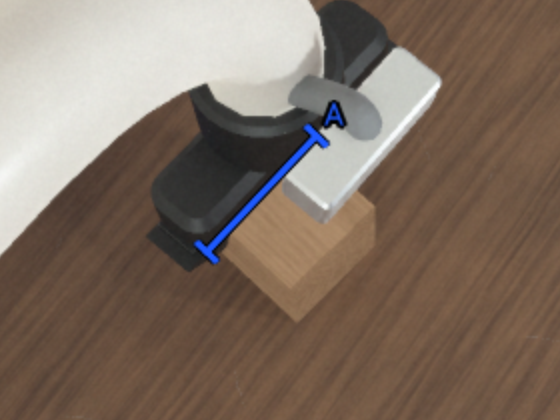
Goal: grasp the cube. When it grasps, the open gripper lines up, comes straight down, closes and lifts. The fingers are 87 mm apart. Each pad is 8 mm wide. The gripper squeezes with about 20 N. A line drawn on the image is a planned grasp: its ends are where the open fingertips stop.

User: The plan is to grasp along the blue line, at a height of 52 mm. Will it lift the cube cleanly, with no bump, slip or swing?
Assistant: Yes
